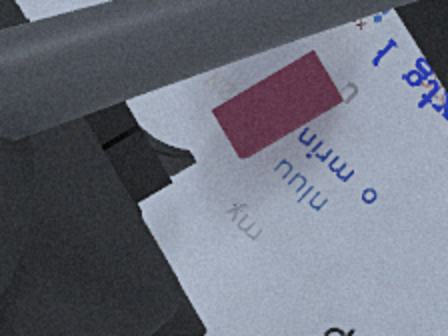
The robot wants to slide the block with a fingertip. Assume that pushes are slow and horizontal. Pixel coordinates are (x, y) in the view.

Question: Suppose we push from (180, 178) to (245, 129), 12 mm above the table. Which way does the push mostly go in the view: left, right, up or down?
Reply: right

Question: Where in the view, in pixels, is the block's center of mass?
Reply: (279, 105)

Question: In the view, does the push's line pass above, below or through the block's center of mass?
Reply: Through it

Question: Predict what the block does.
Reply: It slides along with almost no turn.
